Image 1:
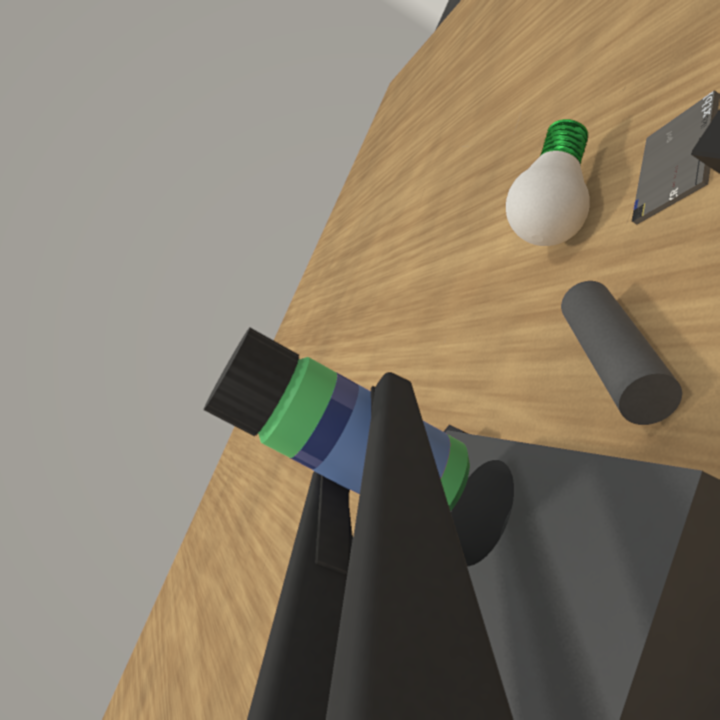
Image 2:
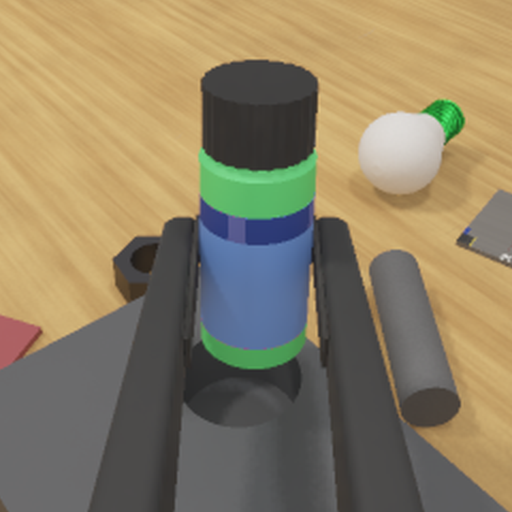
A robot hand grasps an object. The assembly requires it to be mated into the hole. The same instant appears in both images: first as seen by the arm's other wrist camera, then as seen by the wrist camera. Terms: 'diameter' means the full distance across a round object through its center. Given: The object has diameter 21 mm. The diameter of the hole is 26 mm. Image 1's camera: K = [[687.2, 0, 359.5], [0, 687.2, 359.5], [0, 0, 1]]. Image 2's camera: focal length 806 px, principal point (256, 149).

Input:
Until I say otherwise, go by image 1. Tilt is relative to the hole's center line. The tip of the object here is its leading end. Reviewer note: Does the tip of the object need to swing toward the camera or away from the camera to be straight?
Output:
The tip needs to swing 4° away from the camera.
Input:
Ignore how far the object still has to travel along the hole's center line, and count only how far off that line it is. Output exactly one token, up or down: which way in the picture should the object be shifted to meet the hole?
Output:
down
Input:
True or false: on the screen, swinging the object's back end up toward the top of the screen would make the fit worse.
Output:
True
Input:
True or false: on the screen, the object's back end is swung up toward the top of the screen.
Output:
True
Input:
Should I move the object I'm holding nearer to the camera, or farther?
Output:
I should move it farther.
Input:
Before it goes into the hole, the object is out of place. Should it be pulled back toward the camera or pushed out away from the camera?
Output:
Pushed out
